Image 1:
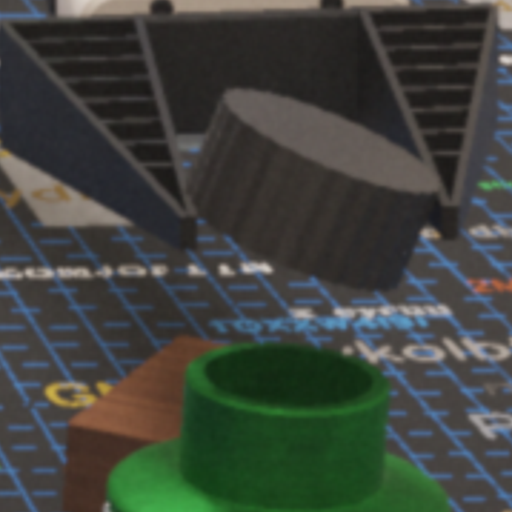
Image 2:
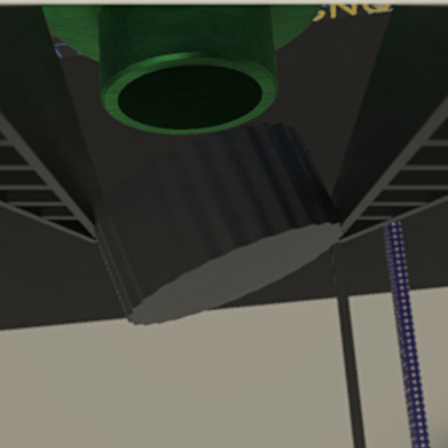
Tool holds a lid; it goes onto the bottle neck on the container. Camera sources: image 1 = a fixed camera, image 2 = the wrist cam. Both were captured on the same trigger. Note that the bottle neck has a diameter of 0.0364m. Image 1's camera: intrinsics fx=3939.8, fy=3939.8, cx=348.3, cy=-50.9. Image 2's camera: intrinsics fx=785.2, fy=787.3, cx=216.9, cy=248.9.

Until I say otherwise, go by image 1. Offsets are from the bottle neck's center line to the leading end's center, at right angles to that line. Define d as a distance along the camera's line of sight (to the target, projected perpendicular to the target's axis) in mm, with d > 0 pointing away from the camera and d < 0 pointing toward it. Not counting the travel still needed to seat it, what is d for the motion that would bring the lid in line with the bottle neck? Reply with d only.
-10
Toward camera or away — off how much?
10 mm away from the camera.
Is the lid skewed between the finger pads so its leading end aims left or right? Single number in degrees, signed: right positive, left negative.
-23
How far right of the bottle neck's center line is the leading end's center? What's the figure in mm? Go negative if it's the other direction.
-1
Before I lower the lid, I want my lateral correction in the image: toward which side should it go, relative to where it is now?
The right.
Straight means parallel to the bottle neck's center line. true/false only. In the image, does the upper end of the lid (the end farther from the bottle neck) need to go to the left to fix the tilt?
true
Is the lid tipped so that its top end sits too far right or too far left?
right
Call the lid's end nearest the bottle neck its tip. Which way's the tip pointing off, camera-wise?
Toward the camera.
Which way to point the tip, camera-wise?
Away from the camera.
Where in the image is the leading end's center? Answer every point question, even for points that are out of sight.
[290, 237]
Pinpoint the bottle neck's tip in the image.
[288, 375]
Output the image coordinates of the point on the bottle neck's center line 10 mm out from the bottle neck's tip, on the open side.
[292, 321]
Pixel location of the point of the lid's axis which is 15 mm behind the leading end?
[323, 161]
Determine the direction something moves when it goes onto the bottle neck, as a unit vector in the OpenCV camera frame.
[-0.08, 0.97, 0.23]
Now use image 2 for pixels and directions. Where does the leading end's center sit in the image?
[197, 183]
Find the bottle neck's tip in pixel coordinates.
[190, 100]
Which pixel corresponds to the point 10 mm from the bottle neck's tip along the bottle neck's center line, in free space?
[193, 145]
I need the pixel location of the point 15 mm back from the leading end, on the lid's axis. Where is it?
[228, 256]
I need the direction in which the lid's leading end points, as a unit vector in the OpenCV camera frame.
[-0.39, -0.89, 0.23]
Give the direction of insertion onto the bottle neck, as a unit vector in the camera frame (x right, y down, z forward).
[-0.07, -0.96, 0.26]
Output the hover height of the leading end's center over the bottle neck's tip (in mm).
22 mm
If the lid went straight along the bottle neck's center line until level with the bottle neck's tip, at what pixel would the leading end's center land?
[189, 75]
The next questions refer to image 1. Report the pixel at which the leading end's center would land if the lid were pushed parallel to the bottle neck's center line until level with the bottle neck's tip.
[281, 355]
